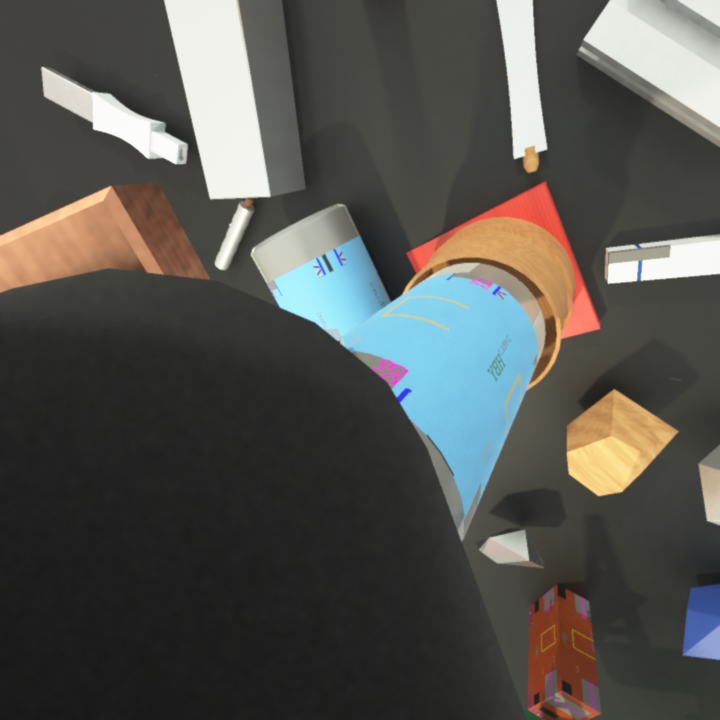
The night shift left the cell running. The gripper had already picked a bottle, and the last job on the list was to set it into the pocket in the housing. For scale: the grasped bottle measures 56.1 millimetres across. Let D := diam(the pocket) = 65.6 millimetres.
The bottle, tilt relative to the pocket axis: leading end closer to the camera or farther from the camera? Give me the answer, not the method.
farther

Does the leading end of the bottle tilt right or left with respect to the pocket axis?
right

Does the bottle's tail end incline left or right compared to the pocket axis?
left

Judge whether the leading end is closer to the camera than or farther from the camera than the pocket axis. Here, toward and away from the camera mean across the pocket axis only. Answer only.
closer

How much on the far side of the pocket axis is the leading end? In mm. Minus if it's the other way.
-3.5
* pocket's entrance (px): [471, 333]
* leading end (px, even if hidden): [472, 329]
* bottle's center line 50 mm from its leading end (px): [425, 385]
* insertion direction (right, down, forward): [0.46, -0.49, 0.74]
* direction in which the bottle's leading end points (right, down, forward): [0.52, -0.42, 0.75]
